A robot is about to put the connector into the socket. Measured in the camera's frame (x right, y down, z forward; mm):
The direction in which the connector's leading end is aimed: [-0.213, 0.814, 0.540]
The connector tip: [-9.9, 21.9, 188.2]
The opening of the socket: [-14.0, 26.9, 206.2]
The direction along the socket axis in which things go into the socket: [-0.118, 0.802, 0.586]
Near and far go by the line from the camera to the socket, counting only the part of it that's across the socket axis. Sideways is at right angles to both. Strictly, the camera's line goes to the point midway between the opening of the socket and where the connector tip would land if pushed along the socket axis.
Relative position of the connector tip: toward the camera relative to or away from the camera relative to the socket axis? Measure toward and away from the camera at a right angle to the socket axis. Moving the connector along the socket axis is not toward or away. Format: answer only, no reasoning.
Toward

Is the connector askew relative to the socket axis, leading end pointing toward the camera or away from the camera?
Toward

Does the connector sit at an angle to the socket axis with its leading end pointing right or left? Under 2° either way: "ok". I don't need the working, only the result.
Left

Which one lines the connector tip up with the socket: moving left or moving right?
Left
